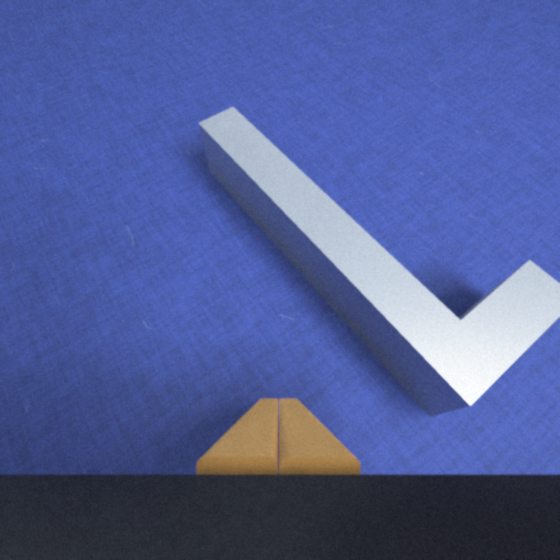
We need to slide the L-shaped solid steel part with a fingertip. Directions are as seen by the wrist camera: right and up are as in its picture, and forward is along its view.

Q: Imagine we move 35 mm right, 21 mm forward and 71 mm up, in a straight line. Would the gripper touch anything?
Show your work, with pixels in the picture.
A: Path of the gripper's tip: (278, 413) to (372, 200)
Height above the table: 16 mm to 30 mm
After 42 mm, a finger hits the L-shaped solid steel part at (347, 282).
Answer: Yes.
